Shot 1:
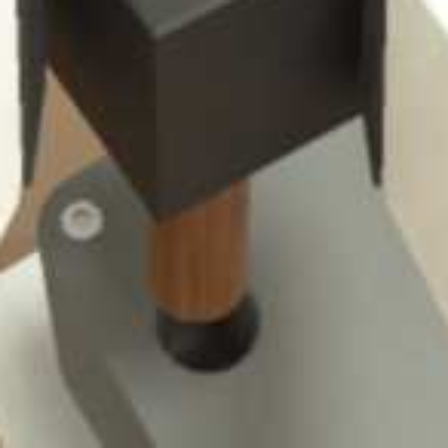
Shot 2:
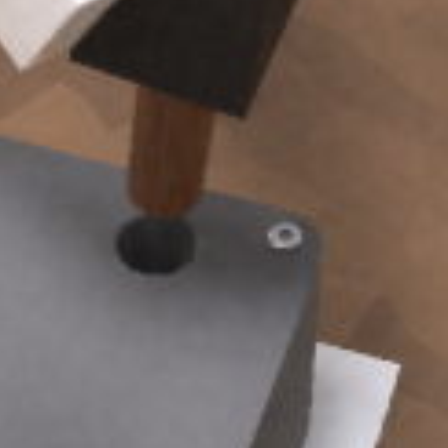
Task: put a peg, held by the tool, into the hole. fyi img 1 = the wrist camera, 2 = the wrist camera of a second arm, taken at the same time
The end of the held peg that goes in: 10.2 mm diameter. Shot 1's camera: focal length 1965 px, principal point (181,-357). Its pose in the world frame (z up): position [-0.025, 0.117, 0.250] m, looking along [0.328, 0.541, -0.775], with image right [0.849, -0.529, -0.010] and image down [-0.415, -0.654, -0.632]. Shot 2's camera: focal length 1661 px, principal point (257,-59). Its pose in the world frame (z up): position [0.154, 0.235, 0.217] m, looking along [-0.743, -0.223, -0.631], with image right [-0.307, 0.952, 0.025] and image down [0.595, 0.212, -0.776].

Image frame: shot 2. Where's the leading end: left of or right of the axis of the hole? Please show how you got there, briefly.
Leading end at (163,190), hole at (157,242)
Gap along the axis ≈ 9.9 mm
Pushed straight in, it lands at (164,239)
Its miss has a component of 7.5 px right
Scale that way ≈ 7.42 px/mm
Offset = 7.5 / 7.42 = 1.0 mm
=> right
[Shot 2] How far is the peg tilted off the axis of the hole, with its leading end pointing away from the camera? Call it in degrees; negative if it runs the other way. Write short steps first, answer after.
If it were straight, the peg would be seen about 42° from end-on
It's seen about 35° from end-on
Its tail end leans 42 - 35 = 7° closer to the camera, so its leading end points farther from the camera
=> 7
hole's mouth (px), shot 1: (207,320)
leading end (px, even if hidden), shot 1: (197,282)
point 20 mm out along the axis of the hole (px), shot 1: (207,246)
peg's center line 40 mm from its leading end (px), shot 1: (198,42)
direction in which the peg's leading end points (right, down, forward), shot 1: [0.00, 0.75, 0.66]
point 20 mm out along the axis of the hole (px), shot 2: (155,139)
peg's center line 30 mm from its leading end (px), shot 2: (185,46)
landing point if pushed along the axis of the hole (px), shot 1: (197,317)
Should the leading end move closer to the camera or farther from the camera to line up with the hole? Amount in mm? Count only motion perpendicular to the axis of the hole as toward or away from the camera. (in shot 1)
closer, 0.3 mm
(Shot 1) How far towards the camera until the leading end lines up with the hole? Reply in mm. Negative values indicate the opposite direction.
0.3
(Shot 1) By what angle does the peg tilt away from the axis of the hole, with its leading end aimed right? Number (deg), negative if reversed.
0
